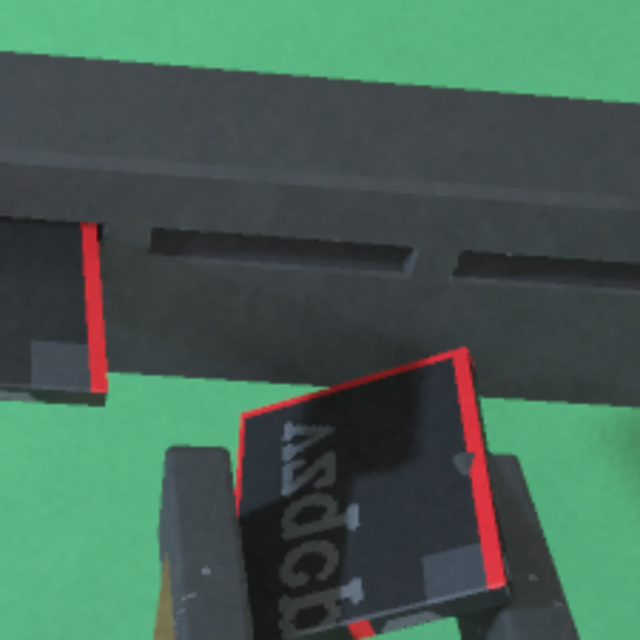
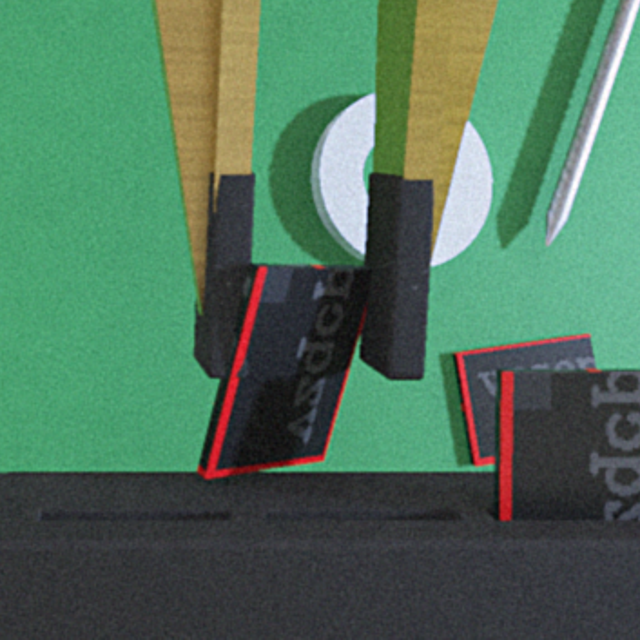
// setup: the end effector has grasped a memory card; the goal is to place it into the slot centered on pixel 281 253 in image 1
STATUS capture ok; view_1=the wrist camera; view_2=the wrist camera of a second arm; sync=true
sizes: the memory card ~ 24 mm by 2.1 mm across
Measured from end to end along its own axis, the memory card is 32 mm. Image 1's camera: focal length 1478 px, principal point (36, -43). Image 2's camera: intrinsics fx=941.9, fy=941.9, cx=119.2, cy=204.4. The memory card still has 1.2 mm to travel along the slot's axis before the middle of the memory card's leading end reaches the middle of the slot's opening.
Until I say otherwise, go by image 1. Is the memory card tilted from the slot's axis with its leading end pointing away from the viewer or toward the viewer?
Away
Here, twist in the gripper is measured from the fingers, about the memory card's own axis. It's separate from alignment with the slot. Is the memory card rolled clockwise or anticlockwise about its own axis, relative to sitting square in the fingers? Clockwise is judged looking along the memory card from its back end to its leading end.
Anticlockwise
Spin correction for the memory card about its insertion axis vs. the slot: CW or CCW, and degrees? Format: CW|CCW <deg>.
CW 33.9
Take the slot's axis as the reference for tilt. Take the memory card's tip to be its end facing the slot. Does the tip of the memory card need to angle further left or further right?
Further left
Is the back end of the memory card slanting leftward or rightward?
It slants leftward.
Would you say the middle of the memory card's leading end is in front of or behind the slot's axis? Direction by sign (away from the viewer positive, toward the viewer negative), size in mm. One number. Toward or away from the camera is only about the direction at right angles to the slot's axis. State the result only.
+19.1
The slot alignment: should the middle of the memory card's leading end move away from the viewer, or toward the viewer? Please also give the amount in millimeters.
Toward, 19.1 mm
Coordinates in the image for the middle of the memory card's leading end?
(354, 388)
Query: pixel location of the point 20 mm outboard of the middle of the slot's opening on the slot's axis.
(318, 421)
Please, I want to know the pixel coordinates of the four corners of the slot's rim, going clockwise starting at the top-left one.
(153, 230), (415, 249), (406, 275), (147, 256)
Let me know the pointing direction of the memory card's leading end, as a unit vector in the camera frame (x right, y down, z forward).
[0.17, -0.34, 0.92]
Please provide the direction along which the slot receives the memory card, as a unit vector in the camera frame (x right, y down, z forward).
[-0.02, -0.53, 0.85]
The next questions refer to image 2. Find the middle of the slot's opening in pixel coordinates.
(361, 514)
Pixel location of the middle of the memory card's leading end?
(262, 466)
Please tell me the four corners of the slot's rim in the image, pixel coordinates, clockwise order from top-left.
(264, 509), (452, 509), (461, 518), (268, 518)
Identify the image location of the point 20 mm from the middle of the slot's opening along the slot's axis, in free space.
(362, 364)
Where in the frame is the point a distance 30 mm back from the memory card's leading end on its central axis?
(313, 279)
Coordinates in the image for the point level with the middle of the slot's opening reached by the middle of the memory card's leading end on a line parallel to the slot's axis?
(262, 474)
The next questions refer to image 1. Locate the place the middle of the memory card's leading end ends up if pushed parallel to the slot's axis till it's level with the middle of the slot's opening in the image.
(352, 379)
